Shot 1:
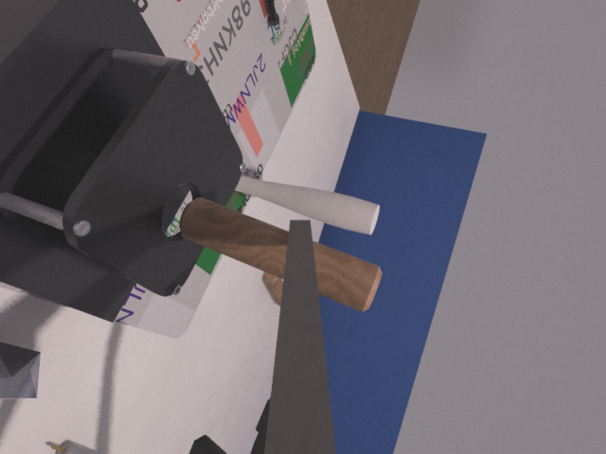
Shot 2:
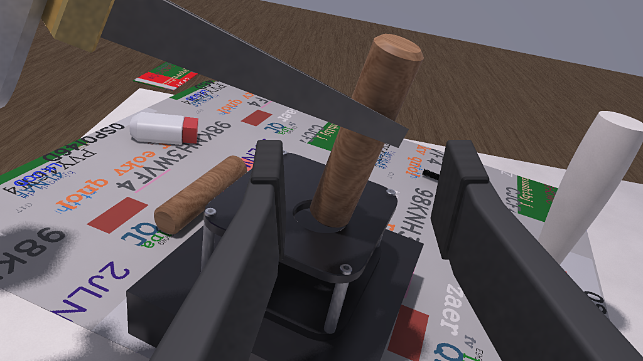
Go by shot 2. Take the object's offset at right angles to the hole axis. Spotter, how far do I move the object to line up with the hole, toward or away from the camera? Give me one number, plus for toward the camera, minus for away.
-0.6 mm

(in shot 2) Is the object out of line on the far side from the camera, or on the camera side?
On the camera side, 0.6 mm.

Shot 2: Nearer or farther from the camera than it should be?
nearer

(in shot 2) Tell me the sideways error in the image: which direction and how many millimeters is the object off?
Right, 3.6 mm

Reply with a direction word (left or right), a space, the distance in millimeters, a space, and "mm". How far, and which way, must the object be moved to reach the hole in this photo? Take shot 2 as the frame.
left 3.6 mm

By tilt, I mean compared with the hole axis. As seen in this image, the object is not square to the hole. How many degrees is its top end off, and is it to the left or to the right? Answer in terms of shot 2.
8 degrees, to the right

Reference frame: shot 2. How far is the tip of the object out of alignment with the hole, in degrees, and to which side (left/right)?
8 degrees, left

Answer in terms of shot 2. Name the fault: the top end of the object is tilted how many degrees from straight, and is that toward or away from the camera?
4 degrees toward the camera
